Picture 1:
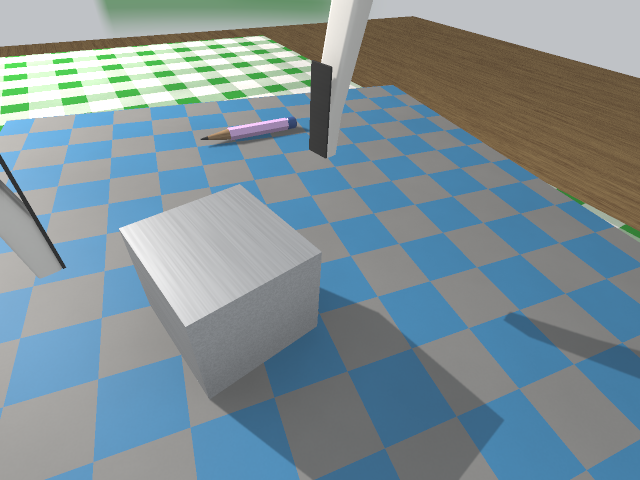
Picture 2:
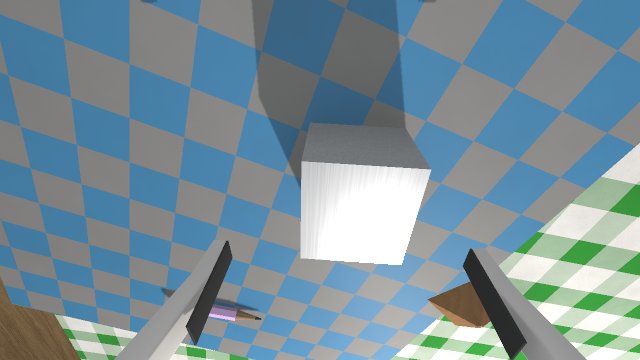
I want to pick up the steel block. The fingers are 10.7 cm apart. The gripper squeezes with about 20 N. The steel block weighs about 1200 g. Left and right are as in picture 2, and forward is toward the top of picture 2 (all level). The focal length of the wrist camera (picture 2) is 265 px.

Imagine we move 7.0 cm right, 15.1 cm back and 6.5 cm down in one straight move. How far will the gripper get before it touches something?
About 13.3 cm

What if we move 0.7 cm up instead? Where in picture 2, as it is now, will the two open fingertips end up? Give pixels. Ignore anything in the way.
[225, 260] and [472, 269]

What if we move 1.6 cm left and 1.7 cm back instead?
[205, 272] and [422, 280]

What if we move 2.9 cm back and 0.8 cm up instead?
[235, 302] and [455, 311]
